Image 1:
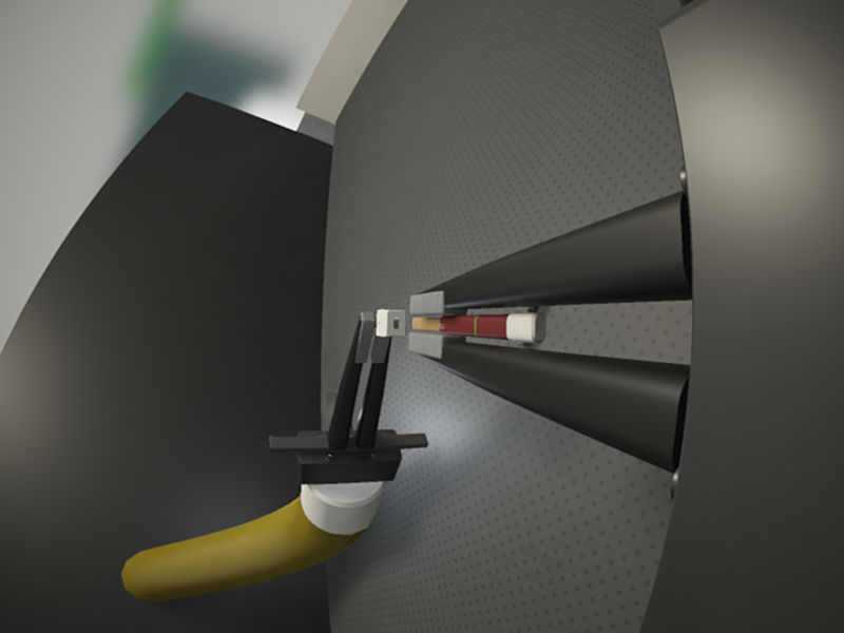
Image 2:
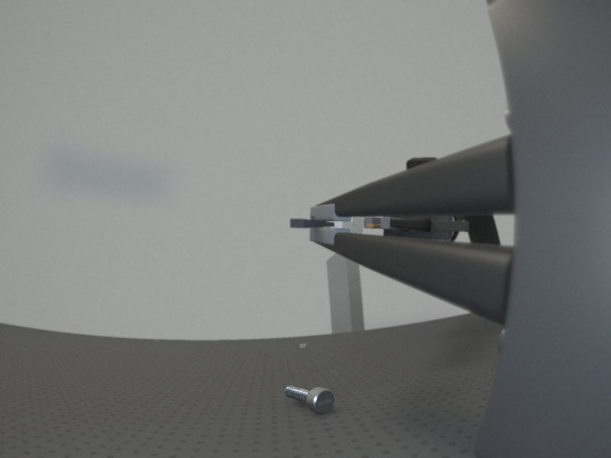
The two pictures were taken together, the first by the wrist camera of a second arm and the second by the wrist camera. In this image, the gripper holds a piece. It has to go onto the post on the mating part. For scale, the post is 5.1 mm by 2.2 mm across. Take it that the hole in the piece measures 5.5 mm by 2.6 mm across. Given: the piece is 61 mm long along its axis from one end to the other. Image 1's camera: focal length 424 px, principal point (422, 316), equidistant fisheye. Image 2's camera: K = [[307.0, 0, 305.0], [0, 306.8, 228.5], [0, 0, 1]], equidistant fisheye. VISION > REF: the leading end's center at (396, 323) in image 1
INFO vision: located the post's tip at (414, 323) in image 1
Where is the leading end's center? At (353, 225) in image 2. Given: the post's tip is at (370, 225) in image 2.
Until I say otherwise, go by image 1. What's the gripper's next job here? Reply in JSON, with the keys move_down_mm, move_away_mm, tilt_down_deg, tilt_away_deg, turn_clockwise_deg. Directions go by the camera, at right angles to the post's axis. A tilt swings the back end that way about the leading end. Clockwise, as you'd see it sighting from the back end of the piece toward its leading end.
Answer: {"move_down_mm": -0.1, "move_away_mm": 0.0, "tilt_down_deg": 0, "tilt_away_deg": 0, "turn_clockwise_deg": 0}
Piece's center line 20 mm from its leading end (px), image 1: (385, 323)
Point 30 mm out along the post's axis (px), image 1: (395, 323)
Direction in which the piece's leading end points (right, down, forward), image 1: [0.33, 0.00, -0.94]
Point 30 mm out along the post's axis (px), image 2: (352, 225)
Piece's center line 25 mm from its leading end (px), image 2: (334, 224)
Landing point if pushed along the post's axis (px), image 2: (370, 225)
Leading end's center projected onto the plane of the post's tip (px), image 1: (414, 324)
